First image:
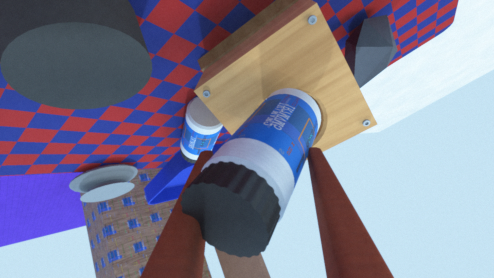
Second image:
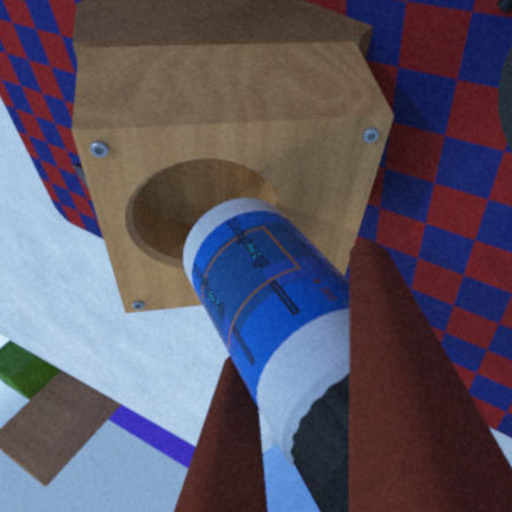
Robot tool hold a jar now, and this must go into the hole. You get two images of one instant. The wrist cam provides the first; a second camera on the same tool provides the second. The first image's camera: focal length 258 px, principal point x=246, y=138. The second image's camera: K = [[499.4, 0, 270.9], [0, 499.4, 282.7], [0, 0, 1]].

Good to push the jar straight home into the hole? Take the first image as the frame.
Not yet. Tilt the jar's back end 21° right and 7° away from the camera, pivoting on its leading end. Move the jar 10 mm away from the camera. Then guide it straight in.

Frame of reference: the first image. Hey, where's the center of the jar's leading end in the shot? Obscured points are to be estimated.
x=291, y=115

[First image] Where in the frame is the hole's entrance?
x=288, y=124

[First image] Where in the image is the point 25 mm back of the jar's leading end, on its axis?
x=278, y=135

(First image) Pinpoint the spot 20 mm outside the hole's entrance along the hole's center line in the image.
x=292, y=141

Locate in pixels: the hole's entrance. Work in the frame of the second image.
x=206, y=220

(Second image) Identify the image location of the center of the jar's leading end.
x=236, y=247

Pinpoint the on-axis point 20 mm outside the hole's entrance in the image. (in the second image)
x=213, y=271

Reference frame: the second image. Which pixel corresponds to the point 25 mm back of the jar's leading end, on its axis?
x=268, y=290

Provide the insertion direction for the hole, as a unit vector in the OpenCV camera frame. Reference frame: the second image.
[-0.17, -0.80, 0.58]

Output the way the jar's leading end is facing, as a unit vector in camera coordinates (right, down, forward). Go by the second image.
[-0.41, -0.53, 0.74]

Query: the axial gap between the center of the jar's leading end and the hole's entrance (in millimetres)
7

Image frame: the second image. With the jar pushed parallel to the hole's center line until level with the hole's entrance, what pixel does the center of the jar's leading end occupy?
x=233, y=230

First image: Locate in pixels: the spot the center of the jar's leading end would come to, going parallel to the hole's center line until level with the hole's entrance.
x=289, y=110

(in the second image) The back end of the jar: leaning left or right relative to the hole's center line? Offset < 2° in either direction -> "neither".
Right
